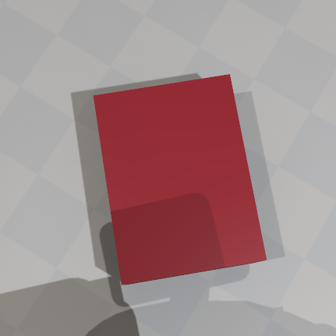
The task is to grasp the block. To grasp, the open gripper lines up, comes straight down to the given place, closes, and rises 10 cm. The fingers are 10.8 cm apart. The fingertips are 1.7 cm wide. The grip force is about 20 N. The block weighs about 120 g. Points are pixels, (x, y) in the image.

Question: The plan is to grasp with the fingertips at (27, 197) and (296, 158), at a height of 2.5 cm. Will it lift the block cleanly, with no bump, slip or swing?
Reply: Yes.
